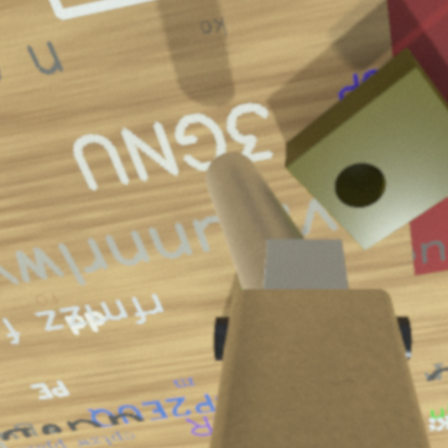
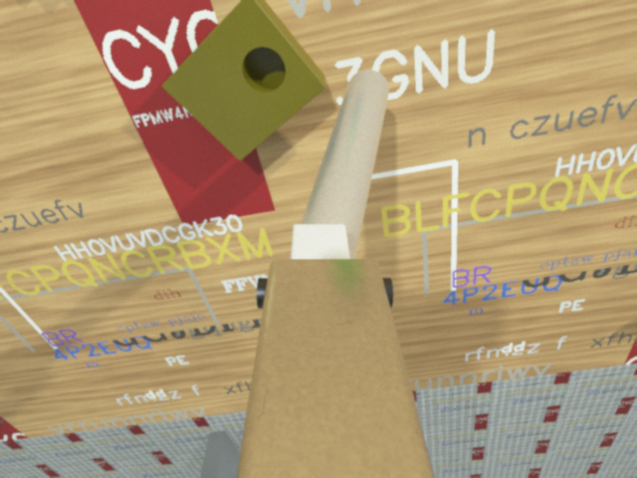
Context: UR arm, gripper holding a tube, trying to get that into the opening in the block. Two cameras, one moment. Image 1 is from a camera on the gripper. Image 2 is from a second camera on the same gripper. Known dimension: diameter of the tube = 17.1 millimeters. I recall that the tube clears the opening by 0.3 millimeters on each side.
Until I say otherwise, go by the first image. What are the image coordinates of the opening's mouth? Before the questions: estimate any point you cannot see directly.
[360, 186]
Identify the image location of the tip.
[232, 177]
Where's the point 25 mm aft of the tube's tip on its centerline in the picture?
[244, 201]
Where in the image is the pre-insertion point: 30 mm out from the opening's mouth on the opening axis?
[369, 236]
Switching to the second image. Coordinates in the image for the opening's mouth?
[264, 70]
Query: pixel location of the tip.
[368, 90]
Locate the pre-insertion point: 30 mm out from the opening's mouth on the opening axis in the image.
[256, 93]
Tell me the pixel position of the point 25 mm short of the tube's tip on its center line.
[358, 124]
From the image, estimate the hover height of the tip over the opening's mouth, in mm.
5.4
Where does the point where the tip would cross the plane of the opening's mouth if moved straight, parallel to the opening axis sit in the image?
[366, 86]
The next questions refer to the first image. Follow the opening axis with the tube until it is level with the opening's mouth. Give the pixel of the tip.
[233, 169]
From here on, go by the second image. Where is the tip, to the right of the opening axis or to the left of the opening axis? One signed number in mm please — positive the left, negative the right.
-42.2
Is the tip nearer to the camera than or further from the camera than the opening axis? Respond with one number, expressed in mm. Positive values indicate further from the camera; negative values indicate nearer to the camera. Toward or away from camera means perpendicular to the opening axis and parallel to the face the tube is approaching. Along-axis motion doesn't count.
+8.1
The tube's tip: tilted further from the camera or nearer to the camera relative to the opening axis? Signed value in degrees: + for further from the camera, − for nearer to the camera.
-12.1
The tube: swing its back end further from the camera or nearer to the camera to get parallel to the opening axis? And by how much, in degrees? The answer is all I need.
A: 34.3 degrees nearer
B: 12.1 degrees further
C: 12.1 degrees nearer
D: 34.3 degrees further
C
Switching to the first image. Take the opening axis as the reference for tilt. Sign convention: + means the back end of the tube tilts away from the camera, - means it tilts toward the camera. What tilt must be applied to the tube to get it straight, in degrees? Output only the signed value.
+12.5
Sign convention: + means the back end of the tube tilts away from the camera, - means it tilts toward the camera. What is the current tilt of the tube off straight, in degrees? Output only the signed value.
-12.5
